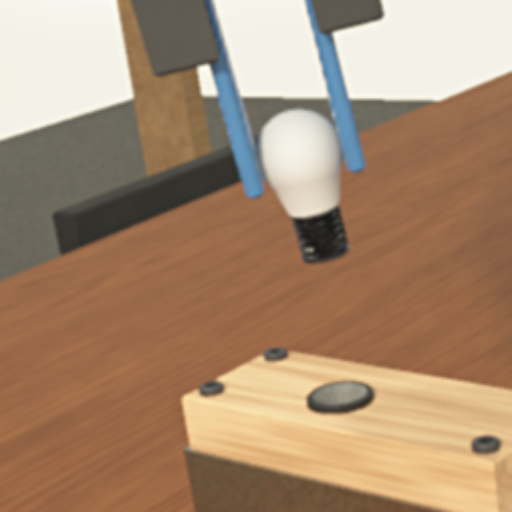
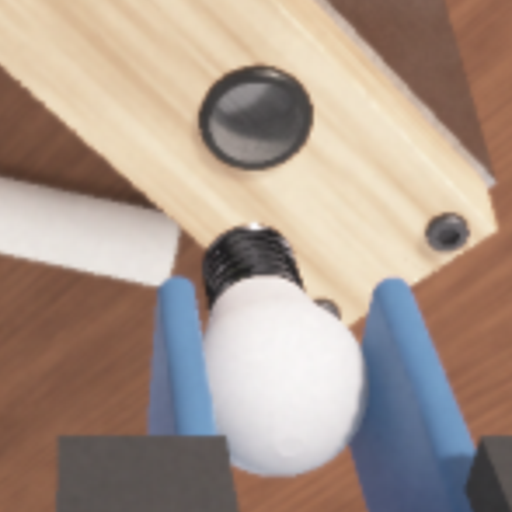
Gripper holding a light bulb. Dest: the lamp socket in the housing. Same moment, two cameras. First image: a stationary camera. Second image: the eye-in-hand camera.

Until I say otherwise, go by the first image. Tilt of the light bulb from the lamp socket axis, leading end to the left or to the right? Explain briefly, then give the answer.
Leading end at (326, 254)
30 mm back along its center line: (293, 132)
If it were straight, that would be at (309, 127)
The difference has a component of 16.5 px to the left
At about 4.46 px/mm, that's 16.5 / 4.46 = 3.7 mm
Its rear end leans asin(3.7 / 30) = 7° that way, so its leading end points to the right
=> Right
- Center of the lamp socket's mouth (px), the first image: (339, 393)
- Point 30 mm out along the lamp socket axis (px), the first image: (324, 276)
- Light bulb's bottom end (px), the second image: (247, 261)
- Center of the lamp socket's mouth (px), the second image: (255, 123)
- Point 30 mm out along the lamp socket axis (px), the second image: (256, 239)
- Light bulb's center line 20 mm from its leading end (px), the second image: (270, 359)
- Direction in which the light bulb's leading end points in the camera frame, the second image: [0.00, -0.63, 0.78]
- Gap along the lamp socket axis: 35.2 mm
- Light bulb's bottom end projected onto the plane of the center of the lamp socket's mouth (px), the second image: (247, 122)
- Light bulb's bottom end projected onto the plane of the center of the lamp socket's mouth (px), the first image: (344, 392)
